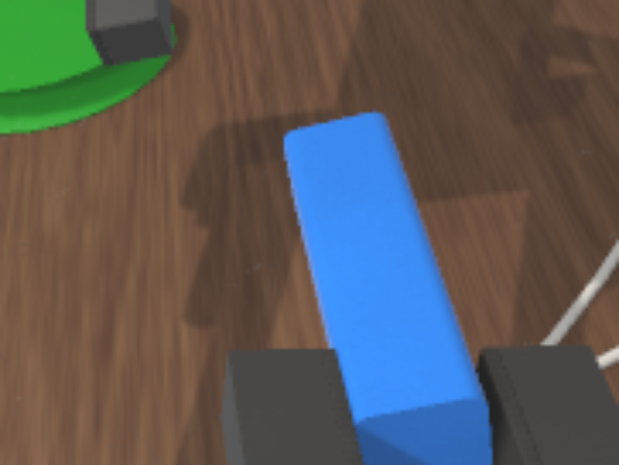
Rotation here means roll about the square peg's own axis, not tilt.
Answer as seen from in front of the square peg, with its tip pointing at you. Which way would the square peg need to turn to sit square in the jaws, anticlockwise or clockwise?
Anticlockwise

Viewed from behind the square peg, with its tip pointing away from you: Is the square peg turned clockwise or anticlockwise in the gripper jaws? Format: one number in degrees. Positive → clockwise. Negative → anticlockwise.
-15
